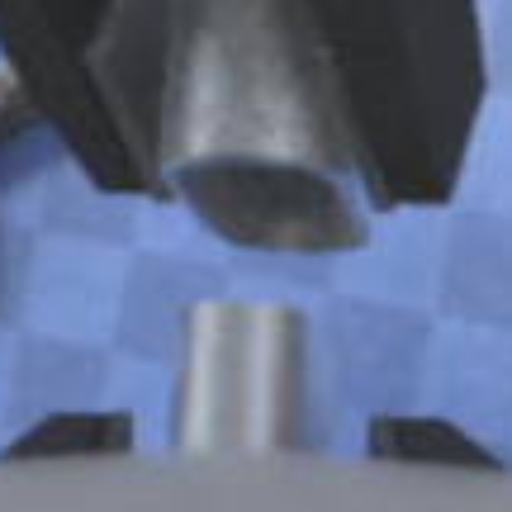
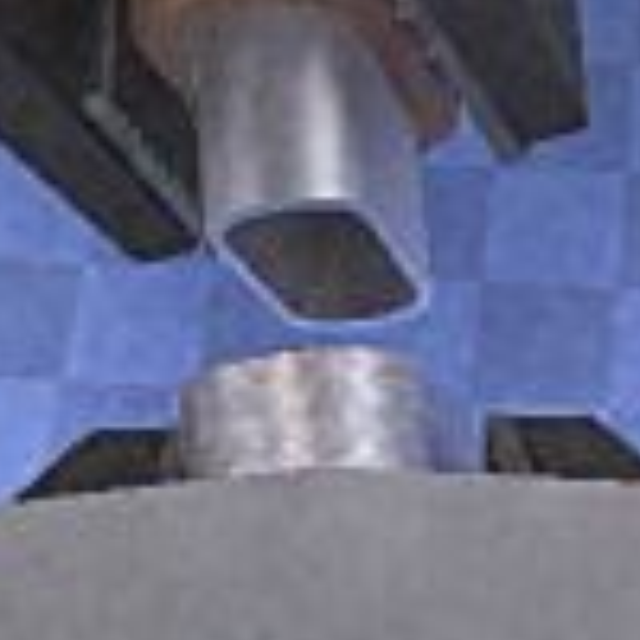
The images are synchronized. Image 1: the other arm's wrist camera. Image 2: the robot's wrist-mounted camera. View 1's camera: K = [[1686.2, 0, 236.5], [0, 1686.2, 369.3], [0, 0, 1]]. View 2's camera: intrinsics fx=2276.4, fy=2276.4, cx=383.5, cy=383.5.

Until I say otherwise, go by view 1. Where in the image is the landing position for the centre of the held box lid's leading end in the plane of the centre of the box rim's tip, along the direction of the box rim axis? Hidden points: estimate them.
(262, 332)
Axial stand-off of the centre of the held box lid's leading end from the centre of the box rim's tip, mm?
10 mm
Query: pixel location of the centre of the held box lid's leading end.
(271, 212)
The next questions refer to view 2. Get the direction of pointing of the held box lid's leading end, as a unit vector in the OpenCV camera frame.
[-0.11, -0.96, 0.28]
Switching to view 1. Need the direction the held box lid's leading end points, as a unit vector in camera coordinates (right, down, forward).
[-0.07, 0.99, -0.15]
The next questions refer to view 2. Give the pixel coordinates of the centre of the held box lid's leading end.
(337, 415)
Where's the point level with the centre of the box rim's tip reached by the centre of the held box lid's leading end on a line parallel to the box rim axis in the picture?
(322, 265)
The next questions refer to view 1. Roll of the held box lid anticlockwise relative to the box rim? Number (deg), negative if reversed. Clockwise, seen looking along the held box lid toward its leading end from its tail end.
0.0
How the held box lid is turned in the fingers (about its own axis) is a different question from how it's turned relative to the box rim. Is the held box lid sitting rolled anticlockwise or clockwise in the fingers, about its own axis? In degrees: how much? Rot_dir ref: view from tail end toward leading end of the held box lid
Anticlockwise, 13.5°
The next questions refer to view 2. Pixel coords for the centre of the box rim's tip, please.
(326, 269)
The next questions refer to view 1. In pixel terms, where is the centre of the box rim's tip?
(264, 334)
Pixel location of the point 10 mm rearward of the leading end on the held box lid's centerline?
(279, 97)
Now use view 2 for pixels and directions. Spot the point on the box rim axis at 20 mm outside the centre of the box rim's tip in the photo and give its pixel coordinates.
(355, 566)
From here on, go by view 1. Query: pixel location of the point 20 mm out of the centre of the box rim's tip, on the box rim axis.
(282, 103)
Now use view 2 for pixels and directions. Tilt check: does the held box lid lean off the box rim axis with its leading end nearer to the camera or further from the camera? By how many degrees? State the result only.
0.0°
